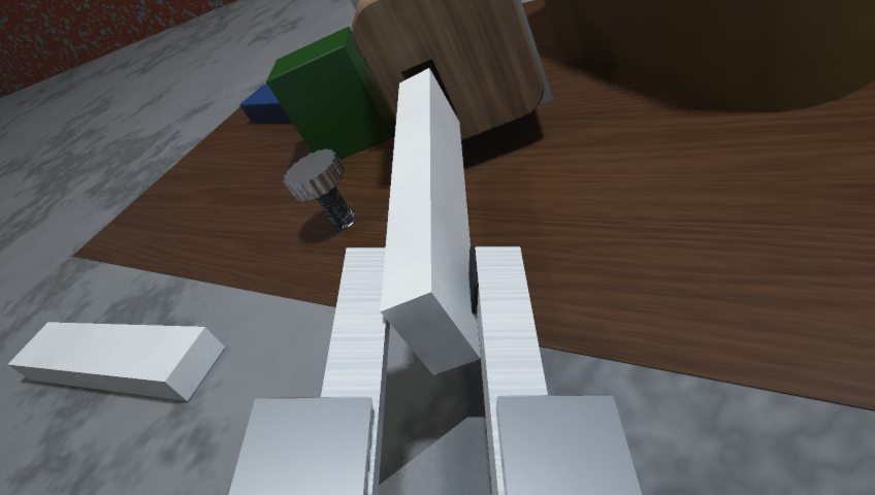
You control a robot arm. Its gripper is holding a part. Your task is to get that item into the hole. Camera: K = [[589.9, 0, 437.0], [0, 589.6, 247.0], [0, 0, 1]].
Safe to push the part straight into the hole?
No. Twist the part 4° clockwise, as seen from its tail end. Then slide it straight in.

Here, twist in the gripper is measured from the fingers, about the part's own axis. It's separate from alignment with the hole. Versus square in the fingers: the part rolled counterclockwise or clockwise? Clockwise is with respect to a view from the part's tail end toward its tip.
counterclockwise
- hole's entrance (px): (429, 94)
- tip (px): (430, 103)
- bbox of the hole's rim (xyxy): [400, 58, 457, 126]
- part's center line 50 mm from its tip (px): (430, 177)
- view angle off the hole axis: 25°
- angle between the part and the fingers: 0°
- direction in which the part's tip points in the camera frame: [-0.01, -0.64, 0.77]
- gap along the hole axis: 8.1 mm
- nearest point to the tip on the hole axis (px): (430, 103)
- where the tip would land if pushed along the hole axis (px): (430, 93)
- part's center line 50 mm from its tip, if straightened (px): (430, 177)
